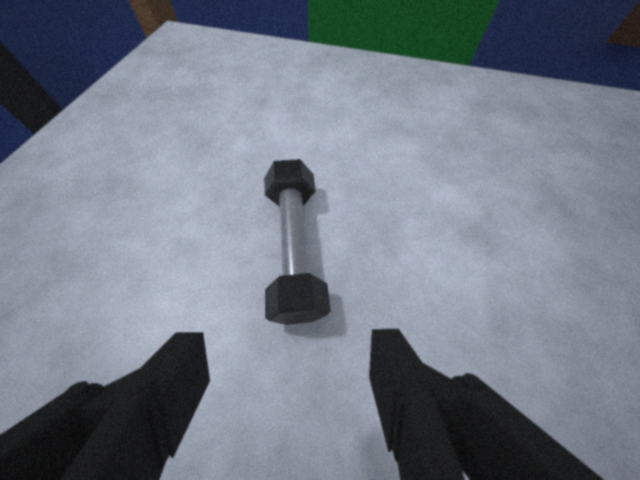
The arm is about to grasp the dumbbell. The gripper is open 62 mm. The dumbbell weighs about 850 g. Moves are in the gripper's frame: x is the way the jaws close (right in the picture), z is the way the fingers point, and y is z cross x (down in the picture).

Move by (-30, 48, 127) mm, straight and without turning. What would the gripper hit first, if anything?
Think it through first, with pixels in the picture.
Path of the gripper's tip: (289, 355) to (269, 302)
Height above the table: 142 mm to 18 mm
After 108 mm, a finger hits the dumbbell at (312, 310).
Answer: The dumbbell
